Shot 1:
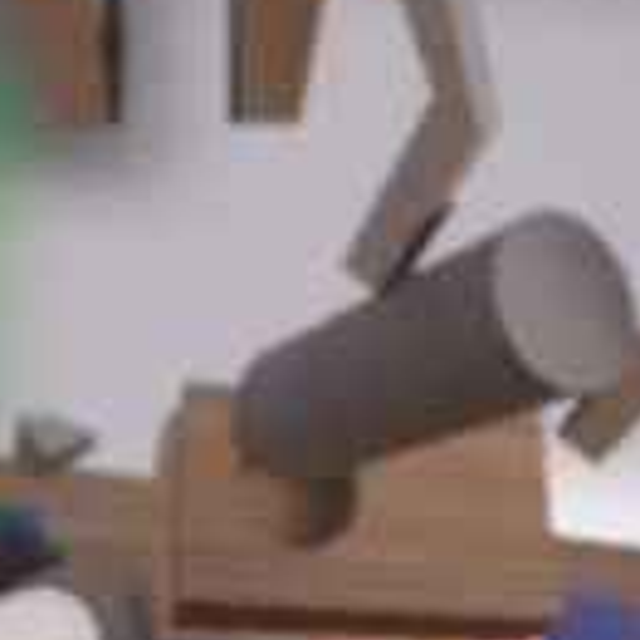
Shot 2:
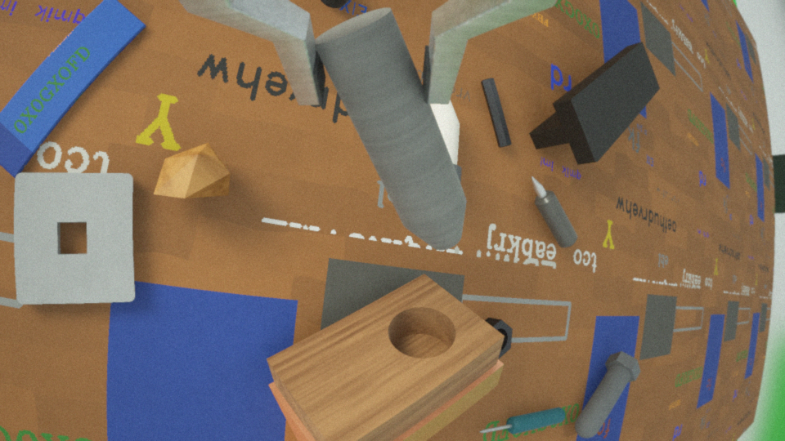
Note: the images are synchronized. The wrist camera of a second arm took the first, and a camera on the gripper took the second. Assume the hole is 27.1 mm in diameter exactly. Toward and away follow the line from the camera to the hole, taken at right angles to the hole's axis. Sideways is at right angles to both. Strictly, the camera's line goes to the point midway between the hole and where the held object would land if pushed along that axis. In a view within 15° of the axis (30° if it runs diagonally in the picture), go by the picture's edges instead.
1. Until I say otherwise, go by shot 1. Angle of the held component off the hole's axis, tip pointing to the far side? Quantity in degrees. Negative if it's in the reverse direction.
5
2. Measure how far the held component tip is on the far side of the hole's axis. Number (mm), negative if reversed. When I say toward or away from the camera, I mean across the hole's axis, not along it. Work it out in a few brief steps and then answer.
Shot 1: tip at (258, 429), hole at (296, 489)
Shot 2: tip at (446, 238), hole at (422, 331)
Let g be the gap along the axis, d the offset away from shot 1's camera, and s the offset to the right in shot 1
s ≈ -11.3 mm
In shot 1 it looks 6.3 mm out along the axis: 0.45 g + 0.89 d + 0.04 s = 6.3
In shot 2 it looks 34.5 mm out along the axis: 0.65 g - 0.7 d - 0.28 s = 34.5
Solving: g = 36.5 mm, d = -10.9 mm
=> -10.9
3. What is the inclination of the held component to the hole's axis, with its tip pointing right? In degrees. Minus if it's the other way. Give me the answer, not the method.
-22
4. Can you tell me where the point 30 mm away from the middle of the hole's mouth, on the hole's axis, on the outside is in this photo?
(329, 423)
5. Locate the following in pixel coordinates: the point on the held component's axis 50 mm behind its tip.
(419, 361)
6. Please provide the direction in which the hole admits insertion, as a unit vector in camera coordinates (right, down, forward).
[-0.16, 0.41, 0.90]
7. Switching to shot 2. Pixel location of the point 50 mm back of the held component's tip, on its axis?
(395, 122)
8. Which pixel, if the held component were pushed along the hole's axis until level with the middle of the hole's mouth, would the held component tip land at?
(439, 307)
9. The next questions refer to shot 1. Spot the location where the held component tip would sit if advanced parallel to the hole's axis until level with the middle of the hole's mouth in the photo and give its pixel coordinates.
(226, 509)
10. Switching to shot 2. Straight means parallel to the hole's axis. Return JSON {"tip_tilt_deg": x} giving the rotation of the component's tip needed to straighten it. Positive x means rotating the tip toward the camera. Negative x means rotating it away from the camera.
{"tip_tilt_deg": 5}
